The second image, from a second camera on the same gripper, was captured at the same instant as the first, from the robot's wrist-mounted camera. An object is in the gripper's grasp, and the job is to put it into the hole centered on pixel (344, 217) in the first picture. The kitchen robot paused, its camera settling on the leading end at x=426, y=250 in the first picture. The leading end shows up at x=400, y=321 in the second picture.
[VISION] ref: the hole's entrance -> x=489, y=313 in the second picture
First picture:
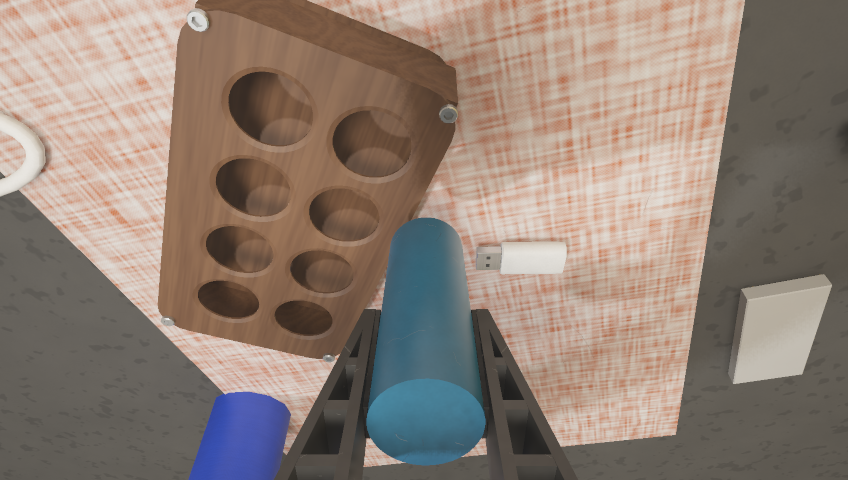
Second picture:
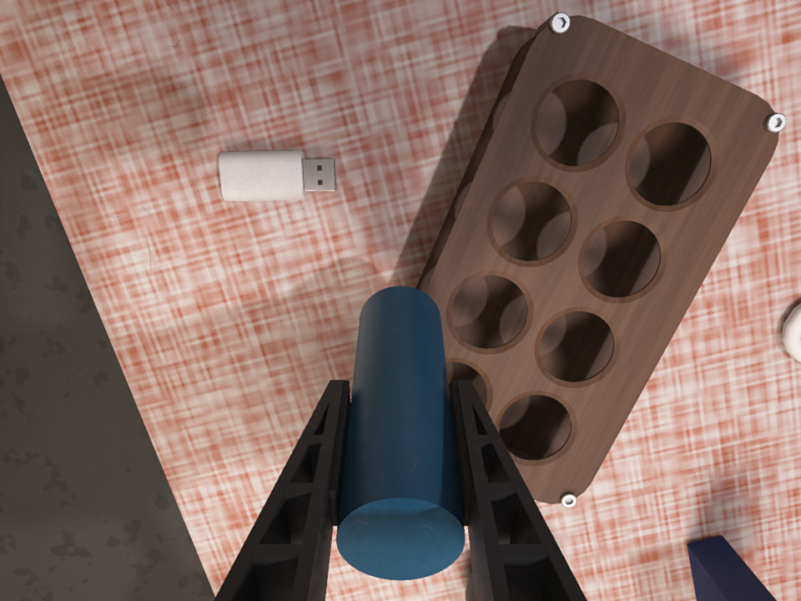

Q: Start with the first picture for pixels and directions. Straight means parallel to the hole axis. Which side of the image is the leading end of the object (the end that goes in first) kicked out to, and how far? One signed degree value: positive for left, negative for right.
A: -1.7°
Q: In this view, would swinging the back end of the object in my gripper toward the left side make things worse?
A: Yes
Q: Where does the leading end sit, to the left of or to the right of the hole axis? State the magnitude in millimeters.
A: 32.5 mm right
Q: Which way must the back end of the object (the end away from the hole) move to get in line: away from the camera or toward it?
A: Away from the camera
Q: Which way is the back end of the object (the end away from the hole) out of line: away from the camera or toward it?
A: Toward it
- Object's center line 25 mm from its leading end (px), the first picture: x=426, y=286
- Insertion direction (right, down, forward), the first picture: [0.01, -0.69, 0.73]
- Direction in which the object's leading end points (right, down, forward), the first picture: [0.00, -0.45, 0.89]
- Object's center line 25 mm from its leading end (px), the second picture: x=400, y=367
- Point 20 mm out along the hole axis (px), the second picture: x=499, y=330
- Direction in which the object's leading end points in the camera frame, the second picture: [0.00, -0.52, 0.85]
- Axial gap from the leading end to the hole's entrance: 16.0 mm
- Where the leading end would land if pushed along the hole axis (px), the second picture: x=399, y=308
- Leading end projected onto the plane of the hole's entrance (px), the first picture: x=426, y=222
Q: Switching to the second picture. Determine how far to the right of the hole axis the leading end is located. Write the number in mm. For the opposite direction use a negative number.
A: -30.4
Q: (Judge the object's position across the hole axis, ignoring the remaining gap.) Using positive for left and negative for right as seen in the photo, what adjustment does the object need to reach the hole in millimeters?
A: -30.4 mm
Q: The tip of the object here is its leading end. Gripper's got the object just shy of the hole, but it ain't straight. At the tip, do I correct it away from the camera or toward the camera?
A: Away
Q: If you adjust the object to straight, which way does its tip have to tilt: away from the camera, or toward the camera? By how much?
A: Away from the camera, 15.5 degrees
